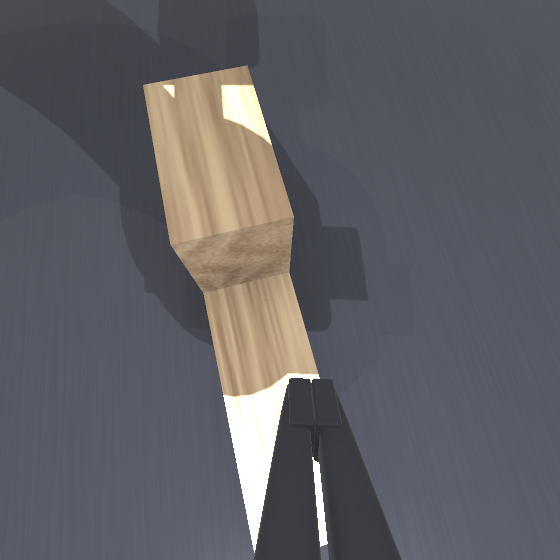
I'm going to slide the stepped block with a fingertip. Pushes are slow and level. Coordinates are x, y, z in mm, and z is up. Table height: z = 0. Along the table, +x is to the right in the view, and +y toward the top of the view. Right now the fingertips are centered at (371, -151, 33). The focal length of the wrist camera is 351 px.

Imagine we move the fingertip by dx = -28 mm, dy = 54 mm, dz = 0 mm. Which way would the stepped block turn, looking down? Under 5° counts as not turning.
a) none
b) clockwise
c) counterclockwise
a

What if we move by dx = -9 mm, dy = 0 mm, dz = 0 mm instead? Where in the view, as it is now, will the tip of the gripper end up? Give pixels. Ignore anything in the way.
(281, 395)
